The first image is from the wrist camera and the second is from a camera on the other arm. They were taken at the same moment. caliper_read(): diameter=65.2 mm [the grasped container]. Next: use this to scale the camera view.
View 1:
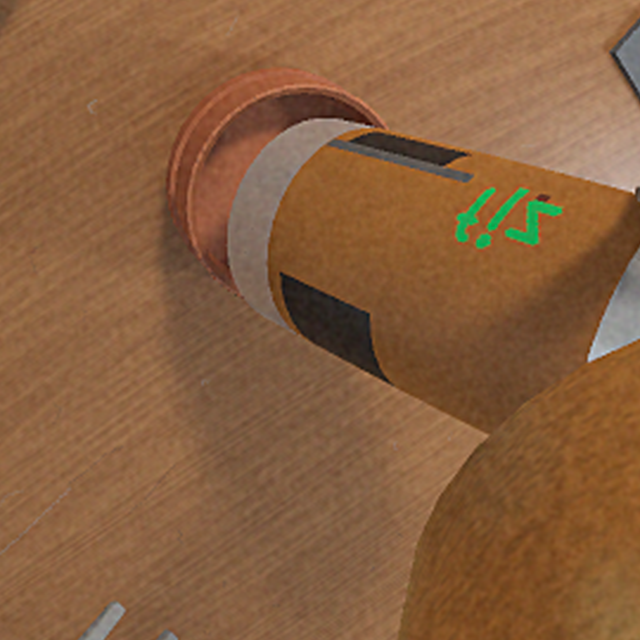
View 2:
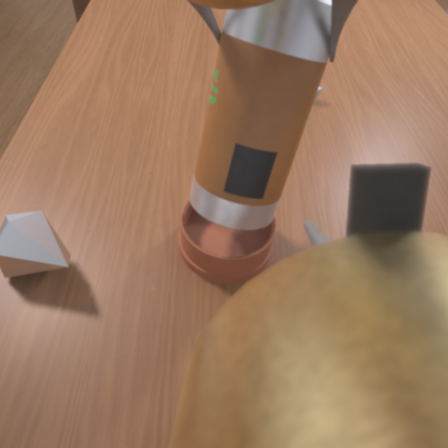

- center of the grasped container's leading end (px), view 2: (231, 207)
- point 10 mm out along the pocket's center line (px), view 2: (230, 211)
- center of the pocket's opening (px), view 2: (229, 219)
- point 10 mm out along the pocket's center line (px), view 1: (310, 208)
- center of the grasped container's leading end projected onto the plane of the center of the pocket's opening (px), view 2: (229, 222)
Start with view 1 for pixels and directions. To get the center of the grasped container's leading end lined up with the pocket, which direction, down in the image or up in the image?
up
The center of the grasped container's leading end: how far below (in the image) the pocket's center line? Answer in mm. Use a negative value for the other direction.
1.2
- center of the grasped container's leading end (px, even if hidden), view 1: (310, 221)
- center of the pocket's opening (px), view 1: (300, 200)
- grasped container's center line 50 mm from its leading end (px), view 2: (248, 146)
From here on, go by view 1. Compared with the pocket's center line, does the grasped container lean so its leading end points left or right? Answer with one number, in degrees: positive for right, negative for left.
-19.8
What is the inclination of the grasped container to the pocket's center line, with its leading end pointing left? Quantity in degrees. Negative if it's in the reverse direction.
19.8
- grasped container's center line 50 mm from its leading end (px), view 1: (430, 266)
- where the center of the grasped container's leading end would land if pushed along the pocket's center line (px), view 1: (293, 205)
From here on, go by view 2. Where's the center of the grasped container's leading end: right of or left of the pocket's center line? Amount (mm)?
right, 0.7 mm
